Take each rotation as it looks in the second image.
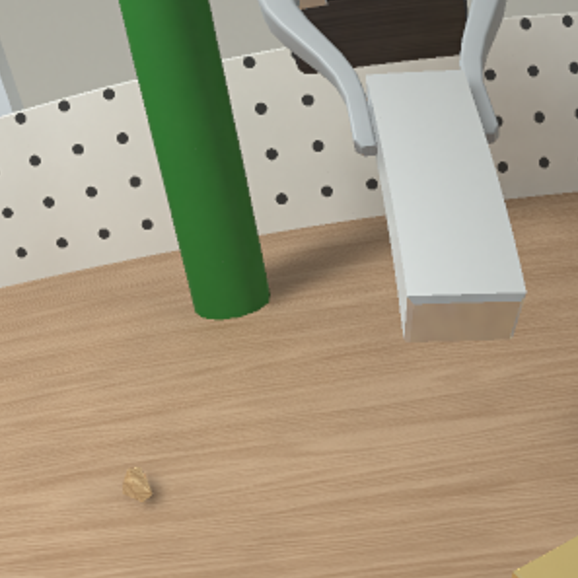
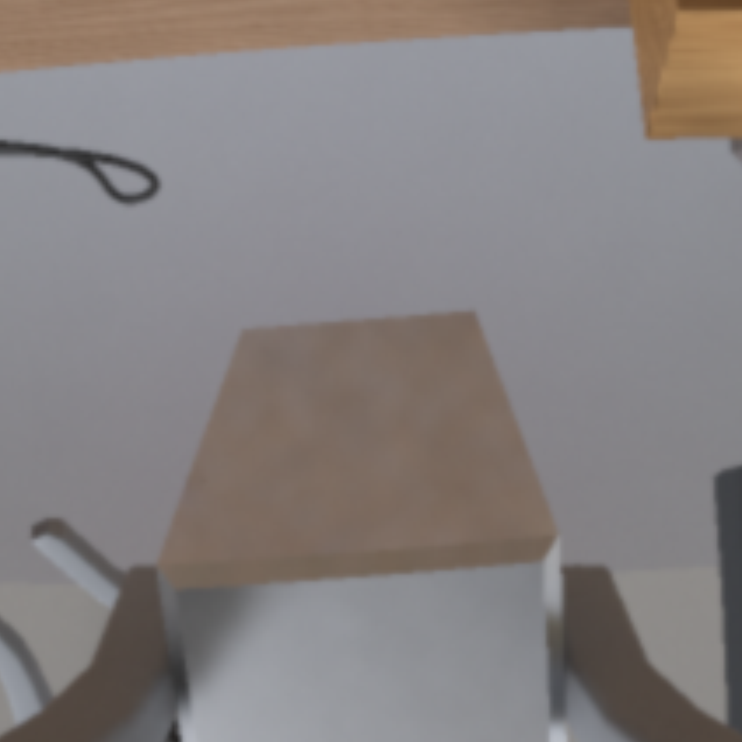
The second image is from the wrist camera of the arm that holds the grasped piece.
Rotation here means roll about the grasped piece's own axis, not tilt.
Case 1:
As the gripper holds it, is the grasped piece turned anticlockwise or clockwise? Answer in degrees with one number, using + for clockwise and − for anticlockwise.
-5

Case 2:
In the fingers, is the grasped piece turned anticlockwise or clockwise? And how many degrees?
5° anticlockwise
